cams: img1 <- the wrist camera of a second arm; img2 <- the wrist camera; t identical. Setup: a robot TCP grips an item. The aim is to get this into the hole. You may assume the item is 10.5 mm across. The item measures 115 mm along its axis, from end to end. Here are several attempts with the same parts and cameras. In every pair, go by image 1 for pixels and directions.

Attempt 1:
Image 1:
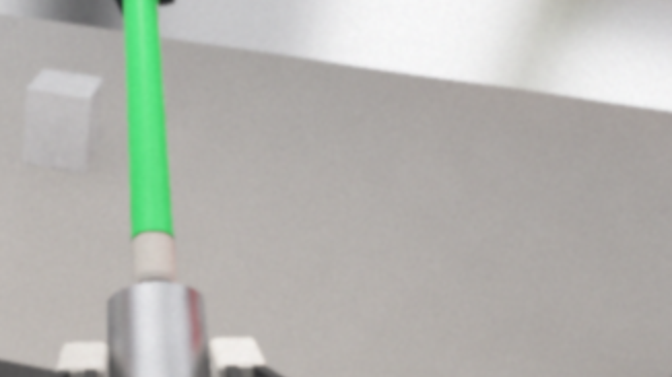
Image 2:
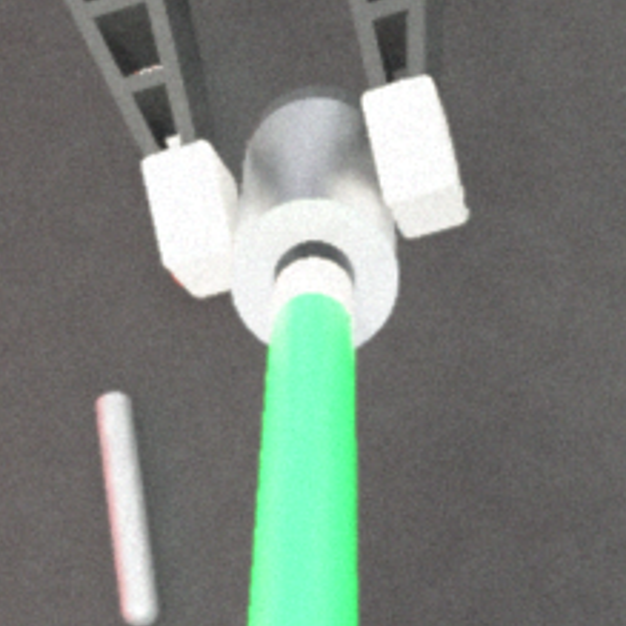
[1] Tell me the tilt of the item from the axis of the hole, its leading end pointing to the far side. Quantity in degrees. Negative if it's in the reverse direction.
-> 0

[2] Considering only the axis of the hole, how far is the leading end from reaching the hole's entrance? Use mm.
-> 4.7 mm

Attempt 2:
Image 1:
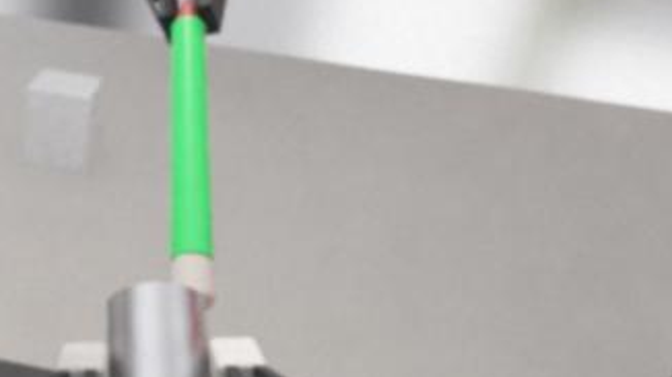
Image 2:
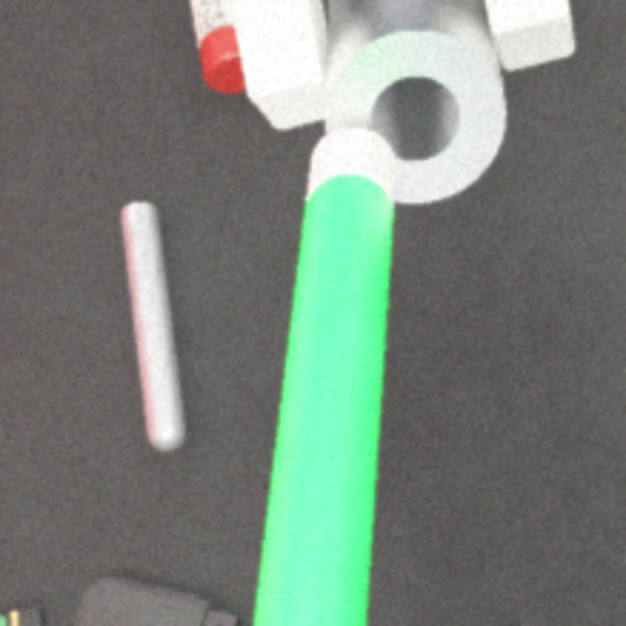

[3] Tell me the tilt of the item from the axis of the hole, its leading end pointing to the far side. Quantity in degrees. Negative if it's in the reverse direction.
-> -4

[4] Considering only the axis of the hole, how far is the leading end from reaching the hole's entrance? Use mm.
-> 0.6 mm

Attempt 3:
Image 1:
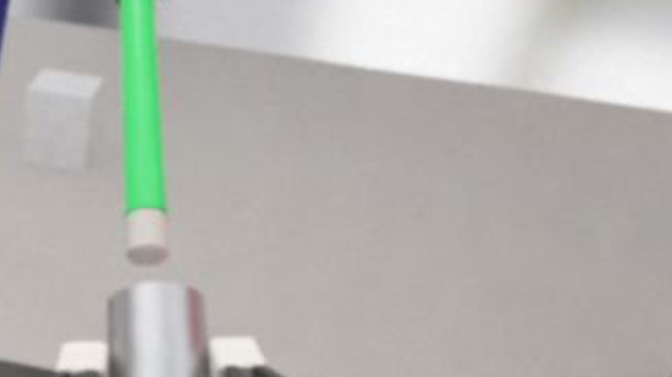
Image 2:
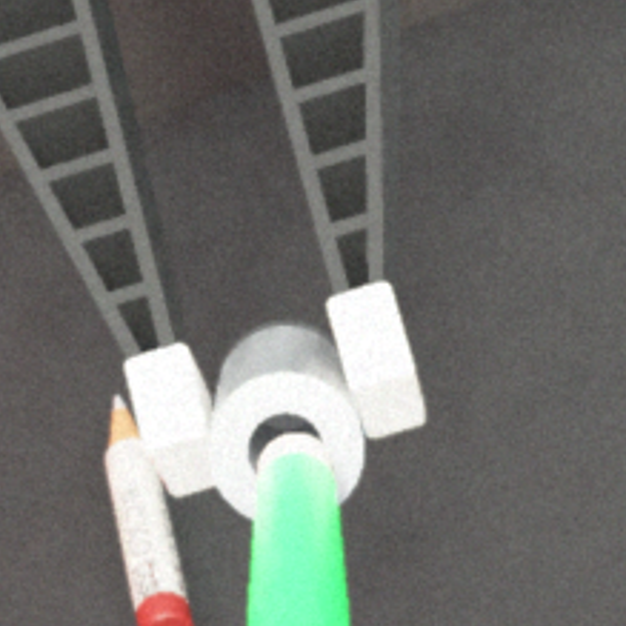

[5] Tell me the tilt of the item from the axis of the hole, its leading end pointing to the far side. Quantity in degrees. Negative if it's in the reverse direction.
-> 0

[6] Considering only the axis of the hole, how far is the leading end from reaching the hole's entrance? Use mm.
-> 11.6 mm
